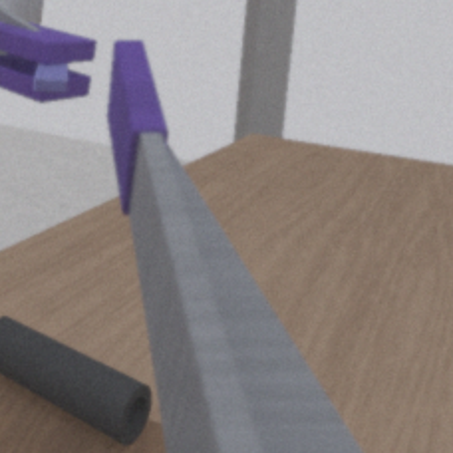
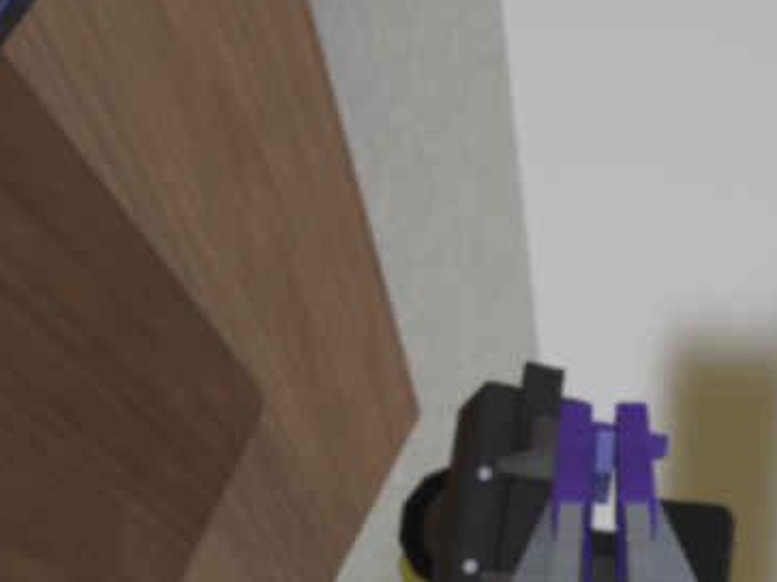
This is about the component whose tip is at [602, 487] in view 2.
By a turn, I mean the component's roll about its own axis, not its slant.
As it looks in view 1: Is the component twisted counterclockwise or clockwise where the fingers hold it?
counterclockwise
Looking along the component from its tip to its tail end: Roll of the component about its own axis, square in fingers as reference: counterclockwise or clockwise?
counterclockwise
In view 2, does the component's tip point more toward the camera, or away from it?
away
